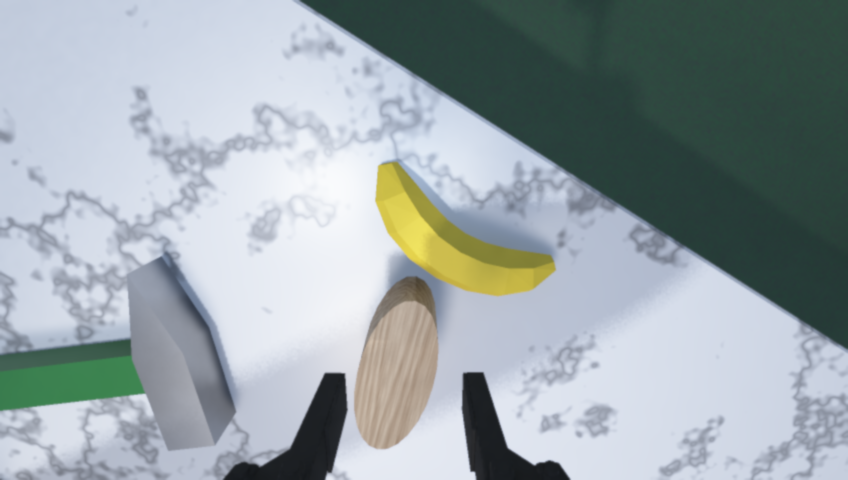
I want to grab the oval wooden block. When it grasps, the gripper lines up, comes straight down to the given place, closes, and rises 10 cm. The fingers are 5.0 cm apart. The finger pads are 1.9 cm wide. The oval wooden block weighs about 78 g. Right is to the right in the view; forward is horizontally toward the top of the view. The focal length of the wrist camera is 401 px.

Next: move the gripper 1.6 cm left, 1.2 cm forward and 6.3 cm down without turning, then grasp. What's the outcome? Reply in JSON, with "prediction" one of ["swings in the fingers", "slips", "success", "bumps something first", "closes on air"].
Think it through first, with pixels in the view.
Open fingertips: (338, 302) and (425, 302)
Their height above the table: 2.4 cm
Way in: a finger hits the oval wooden block at (425, 306).
Answer: {"prediction": "bumps something first"}

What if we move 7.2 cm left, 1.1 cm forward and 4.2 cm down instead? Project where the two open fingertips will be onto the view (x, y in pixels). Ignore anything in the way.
(221, 322) and (317, 322)

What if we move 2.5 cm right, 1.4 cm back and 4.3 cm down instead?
(408, 361) and (499, 361)
